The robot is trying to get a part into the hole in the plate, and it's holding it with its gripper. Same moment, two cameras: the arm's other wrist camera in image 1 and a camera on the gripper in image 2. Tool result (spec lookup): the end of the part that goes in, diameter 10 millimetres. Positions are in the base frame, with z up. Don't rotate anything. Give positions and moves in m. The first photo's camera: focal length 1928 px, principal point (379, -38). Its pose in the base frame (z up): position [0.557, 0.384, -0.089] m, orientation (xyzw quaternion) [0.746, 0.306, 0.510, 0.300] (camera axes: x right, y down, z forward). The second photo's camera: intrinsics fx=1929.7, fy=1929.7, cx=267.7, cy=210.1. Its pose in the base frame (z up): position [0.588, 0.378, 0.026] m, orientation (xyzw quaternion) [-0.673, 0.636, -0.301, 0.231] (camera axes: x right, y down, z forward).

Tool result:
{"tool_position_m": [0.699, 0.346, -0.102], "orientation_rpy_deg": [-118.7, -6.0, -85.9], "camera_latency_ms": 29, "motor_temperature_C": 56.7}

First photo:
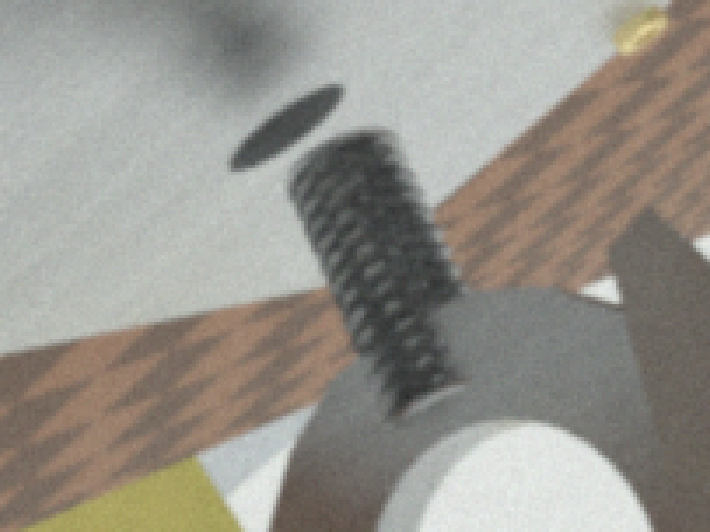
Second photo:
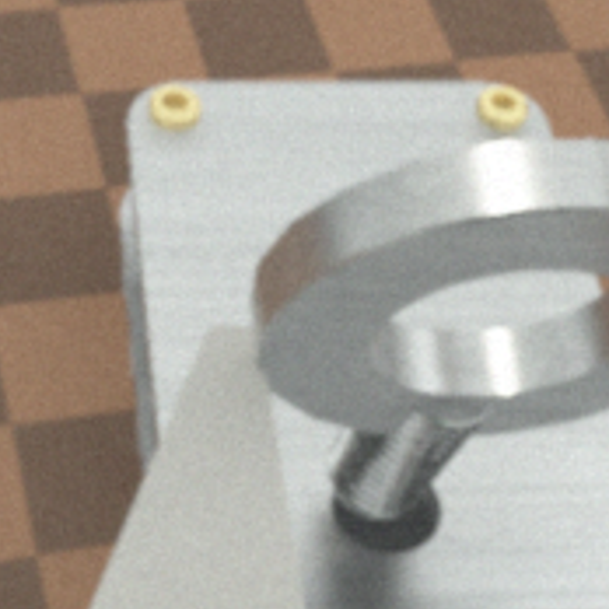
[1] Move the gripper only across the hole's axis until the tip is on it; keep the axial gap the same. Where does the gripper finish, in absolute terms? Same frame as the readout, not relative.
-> [0.698, 0.344, -0.102]
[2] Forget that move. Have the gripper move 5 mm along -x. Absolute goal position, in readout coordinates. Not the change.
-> [0.694, 0.346, -0.102]
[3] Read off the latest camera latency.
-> 29 ms
